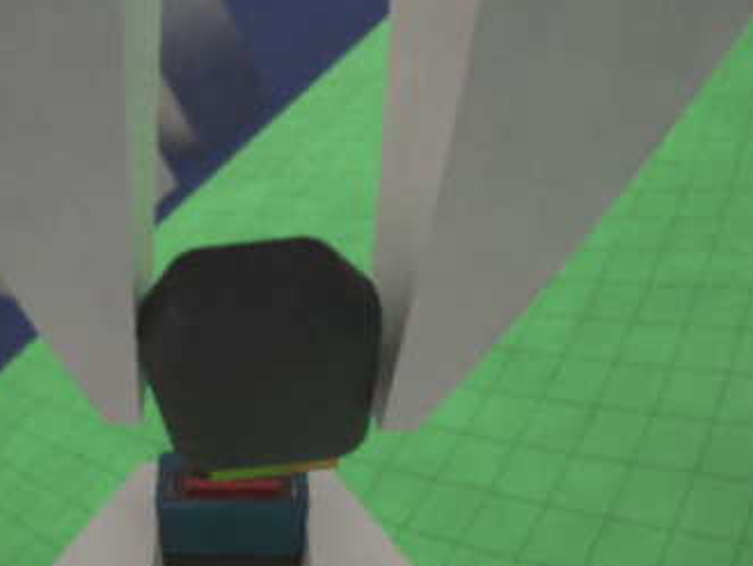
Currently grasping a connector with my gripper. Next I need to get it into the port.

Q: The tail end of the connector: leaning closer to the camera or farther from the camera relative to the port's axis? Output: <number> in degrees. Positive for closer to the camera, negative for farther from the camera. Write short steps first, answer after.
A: Tip at [273, 457]
30 mm back along its center line: [256, 312]
If it were straight, that would be at [282, 244]
The difference has a component of 58.3 px closer to the camera
At about 7.5 px/mm, that's 58.3 / 7.5 = 7.8 mm
Its tail end leans asin(7.8 / 30) = 15° that way, so its tip points farther from the camera
So: +15
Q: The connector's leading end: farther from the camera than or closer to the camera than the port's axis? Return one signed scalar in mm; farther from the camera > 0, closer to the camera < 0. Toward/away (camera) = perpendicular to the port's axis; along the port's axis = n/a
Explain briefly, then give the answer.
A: Tip at [273, 457], port at [232, 480]
Gap along the axis ≈ 5.9 mm
Pushed straight in, it lands at [272, 488]
Its miss has a component of 7.5 px closer to the camera
Scale that way ≈ 6.73 px/mm
Offset = 7.5 / 6.73 = 1.1 mm
So: -1.1
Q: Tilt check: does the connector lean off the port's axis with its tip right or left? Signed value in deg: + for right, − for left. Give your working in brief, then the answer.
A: Tip at [273, 457]
30 mm back along its center line: [256, 312]
If it were straight, that would be at [282, 244]
The difference has a component of 26.3 px left
At about 11.87 px/mm, that's 26.3 / 11.87 = 2.2 mm
Its tail end leans asin(2.2 / 30) = 4° that way, so its tip points right
So: +4
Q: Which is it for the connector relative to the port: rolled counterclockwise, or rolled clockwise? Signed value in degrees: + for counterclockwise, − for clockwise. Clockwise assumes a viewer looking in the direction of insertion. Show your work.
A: Across its tip, its midline runs from [211, 463] to [335, 450]
Matched to the port, that would run from [211, 460] to [336, 454]
So it's rolled about 3° counterclockwise
So: +3
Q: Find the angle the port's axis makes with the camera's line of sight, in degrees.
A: 36°
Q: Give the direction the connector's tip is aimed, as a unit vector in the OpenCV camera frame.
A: [0.09, 0.66, 0.75]
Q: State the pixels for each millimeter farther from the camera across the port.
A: 6.7
